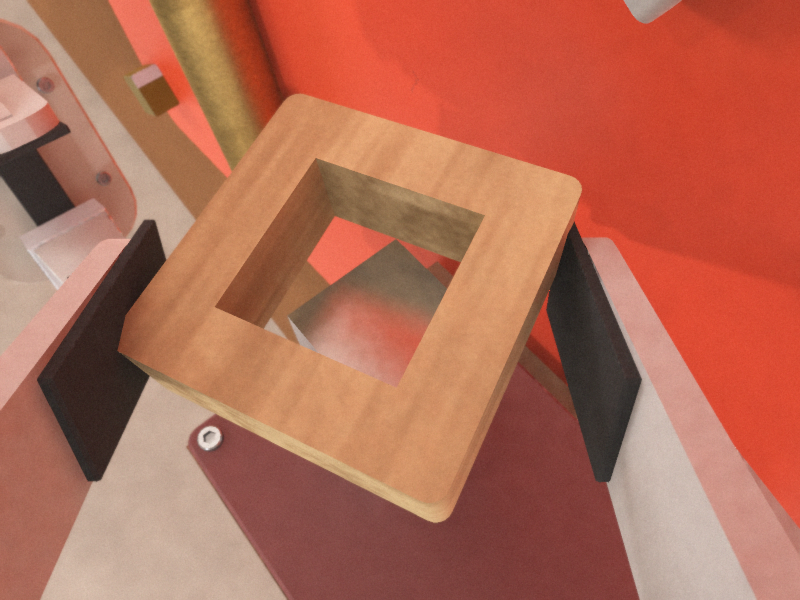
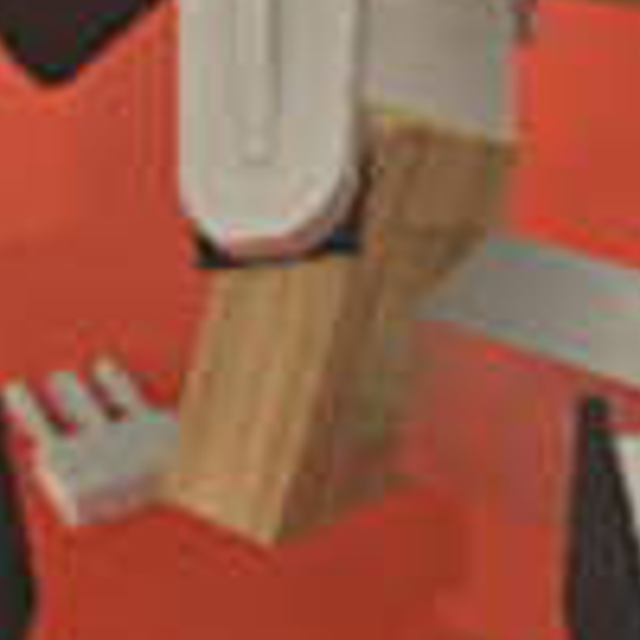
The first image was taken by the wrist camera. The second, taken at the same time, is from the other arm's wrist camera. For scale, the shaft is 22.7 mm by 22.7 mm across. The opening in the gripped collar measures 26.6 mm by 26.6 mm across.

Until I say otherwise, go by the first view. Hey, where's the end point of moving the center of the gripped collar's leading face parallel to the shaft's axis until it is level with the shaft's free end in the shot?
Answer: [370, 323]
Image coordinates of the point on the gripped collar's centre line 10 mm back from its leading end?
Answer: [357, 278]
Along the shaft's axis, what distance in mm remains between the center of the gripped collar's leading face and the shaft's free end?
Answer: 4.4 mm
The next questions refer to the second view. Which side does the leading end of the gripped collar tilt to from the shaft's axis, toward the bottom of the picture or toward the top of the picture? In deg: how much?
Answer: Down, 2.4°
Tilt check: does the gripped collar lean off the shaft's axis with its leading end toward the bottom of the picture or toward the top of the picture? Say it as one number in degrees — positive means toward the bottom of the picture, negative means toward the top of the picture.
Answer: 2.4
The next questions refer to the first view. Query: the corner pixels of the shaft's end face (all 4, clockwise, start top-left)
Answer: [287, 315], [396, 238], [487, 328], [374, 419]
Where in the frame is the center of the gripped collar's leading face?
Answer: [367, 310]
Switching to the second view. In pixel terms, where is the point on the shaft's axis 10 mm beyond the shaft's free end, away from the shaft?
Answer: [373, 328]
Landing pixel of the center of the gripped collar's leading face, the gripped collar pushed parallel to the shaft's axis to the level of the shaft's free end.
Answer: [442, 343]
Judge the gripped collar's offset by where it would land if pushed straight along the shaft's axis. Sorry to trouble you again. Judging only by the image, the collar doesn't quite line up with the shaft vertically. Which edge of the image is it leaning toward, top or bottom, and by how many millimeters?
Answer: Top, 0.8 mm
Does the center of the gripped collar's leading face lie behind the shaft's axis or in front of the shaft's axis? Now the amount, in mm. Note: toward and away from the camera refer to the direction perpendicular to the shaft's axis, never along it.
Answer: In front, 2.4 mm
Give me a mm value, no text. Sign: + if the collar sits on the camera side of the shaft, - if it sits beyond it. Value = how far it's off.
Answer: 2.4
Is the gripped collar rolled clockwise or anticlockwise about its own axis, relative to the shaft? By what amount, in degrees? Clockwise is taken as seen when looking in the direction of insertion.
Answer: Anticlockwise, 23.9°
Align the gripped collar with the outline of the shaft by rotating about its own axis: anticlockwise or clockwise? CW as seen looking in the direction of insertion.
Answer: Clockwise
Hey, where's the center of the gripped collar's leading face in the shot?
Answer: [409, 332]
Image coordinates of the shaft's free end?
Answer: [446, 352]
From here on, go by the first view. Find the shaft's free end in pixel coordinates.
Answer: [386, 322]
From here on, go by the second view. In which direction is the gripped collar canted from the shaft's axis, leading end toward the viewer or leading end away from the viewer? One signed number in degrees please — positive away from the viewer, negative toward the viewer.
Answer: 2.6
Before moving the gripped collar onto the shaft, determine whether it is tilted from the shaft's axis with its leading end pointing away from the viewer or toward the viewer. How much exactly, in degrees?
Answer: Away, 2.6°
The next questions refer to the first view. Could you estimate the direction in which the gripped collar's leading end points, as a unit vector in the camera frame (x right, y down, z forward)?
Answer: [0.10, 0.46, 0.88]
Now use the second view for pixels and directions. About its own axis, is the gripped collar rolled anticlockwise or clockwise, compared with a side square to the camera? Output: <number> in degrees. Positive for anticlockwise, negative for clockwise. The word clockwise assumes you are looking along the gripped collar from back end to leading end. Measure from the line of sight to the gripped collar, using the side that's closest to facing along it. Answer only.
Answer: -11.0
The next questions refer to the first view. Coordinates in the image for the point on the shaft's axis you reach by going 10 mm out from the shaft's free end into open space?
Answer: [381, 290]
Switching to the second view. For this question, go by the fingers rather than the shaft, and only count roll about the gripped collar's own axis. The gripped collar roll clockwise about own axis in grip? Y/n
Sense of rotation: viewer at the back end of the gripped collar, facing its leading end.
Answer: Yes
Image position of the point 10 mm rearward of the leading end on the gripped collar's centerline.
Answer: [336, 305]
